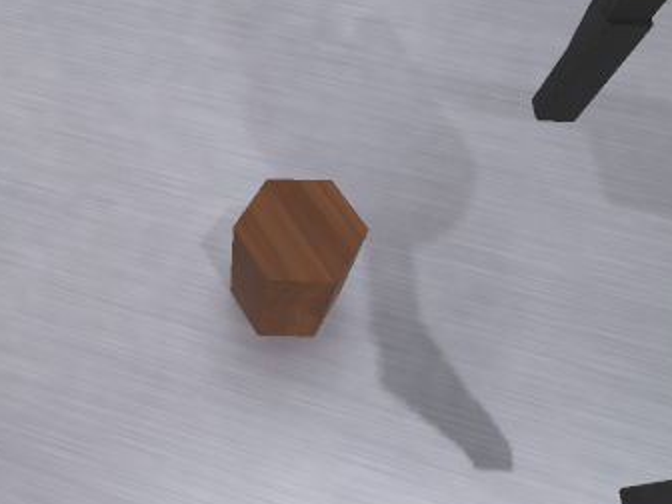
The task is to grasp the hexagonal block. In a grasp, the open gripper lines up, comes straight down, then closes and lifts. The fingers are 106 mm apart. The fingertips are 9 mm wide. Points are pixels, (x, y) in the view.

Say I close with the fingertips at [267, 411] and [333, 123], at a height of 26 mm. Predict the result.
It's held firmly, and lifts cleanly.
